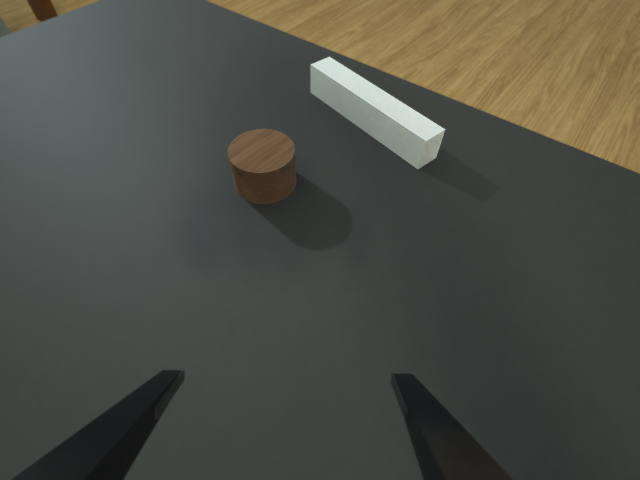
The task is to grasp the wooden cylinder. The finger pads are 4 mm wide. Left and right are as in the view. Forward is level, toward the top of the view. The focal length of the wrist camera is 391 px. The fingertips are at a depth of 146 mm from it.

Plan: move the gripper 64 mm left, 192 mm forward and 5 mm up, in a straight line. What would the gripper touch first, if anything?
Nothing

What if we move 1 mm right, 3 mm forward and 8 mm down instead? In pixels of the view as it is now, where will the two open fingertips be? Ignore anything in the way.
(194, 372) and (389, 375)

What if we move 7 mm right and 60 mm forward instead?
(226, 245) and (391, 247)
